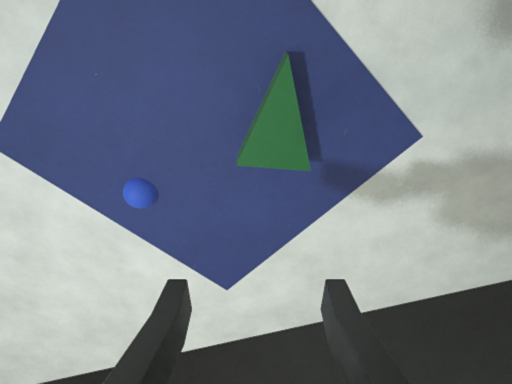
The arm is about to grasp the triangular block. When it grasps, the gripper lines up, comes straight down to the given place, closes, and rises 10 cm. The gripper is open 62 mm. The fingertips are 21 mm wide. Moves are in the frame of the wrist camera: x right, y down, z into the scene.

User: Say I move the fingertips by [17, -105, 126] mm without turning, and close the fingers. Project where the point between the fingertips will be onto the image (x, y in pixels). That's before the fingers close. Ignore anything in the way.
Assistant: [275, 129]

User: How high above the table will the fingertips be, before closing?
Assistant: 11 mm

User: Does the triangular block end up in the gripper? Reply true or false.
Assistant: true

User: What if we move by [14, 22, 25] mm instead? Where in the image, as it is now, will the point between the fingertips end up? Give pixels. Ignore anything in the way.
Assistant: [282, 319]

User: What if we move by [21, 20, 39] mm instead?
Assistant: [291, 306]

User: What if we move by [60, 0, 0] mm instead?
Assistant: [385, 295]

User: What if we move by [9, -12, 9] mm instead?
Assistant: [275, 265]
